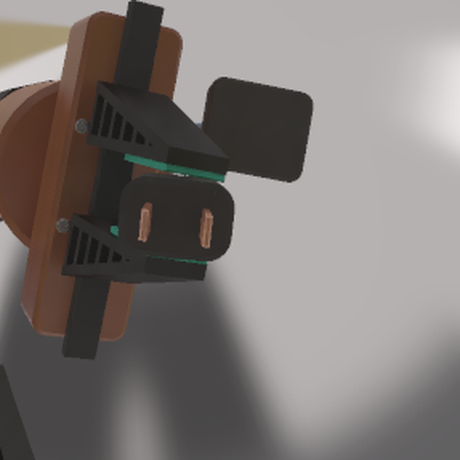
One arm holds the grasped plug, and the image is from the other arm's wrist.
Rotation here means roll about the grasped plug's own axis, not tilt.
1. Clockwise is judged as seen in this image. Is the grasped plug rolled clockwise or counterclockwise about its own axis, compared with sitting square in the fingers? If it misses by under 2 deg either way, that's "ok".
counterclockwise
